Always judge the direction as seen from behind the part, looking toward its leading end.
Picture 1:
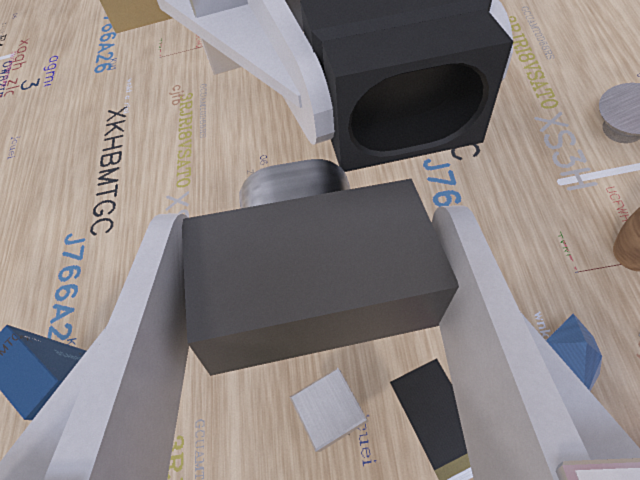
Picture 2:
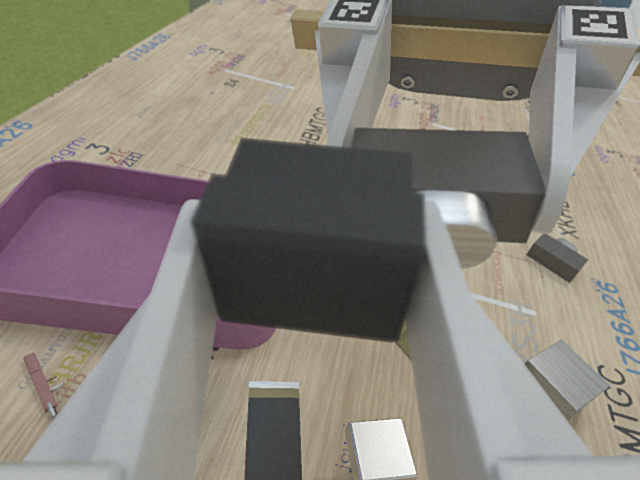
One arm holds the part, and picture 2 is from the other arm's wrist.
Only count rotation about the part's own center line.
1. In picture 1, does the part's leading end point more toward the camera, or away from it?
away
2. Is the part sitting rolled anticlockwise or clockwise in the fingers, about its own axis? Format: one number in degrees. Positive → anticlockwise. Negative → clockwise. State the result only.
0
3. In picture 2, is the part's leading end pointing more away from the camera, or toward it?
toward
